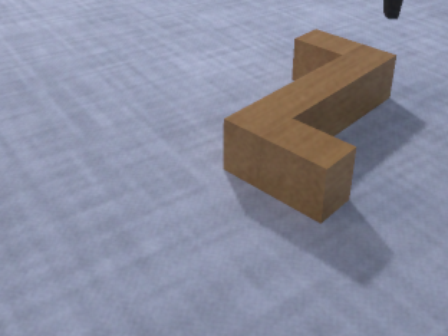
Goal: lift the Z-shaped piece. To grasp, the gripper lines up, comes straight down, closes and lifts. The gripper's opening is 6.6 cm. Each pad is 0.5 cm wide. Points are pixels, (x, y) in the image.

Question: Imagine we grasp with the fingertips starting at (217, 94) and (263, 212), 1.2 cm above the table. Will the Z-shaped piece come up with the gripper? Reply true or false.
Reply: false
